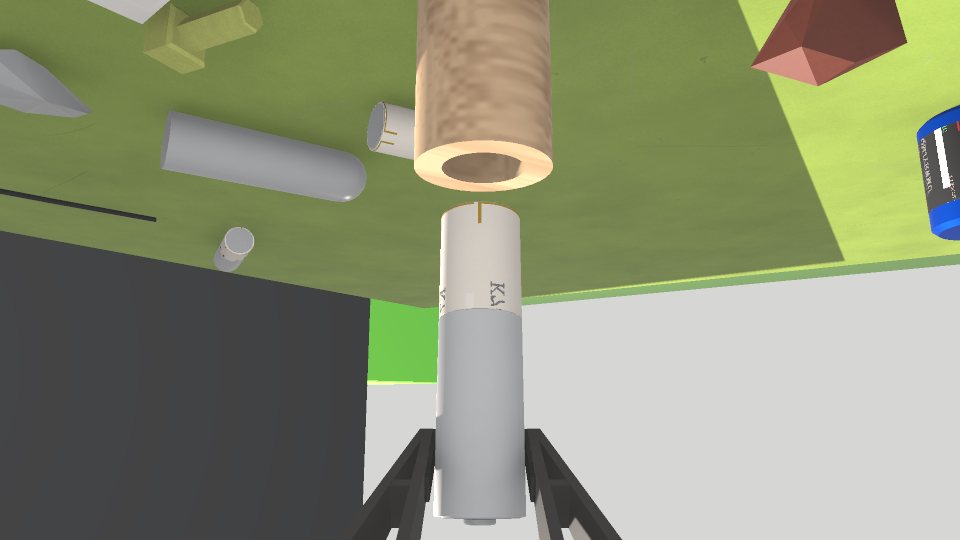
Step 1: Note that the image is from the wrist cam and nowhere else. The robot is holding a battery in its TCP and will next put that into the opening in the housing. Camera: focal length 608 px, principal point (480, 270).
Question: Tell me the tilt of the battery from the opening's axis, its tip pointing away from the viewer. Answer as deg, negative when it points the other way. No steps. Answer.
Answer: +9
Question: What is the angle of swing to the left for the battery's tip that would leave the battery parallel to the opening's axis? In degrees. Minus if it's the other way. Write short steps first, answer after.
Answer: Tip at (480, 217)
50 mm back along its center line: (480, 438)
If it were straight, that would be at (480, 439)
The difference has a component of 0.6 px to the left
At about 4.73 px/mm, that's 0.6 / 4.73 = 0.1 mm
Its back end leans asin(0.1 / 50) = 0° that way
Final answer: 0
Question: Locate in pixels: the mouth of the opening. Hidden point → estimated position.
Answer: (483, 168)
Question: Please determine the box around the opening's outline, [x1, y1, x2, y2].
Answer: [441, 152, 525, 183]
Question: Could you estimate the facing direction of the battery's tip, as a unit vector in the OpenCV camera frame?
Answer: [0.00, -0.94, 0.35]
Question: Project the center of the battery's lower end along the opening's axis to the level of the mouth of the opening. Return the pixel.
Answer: (480, 168)
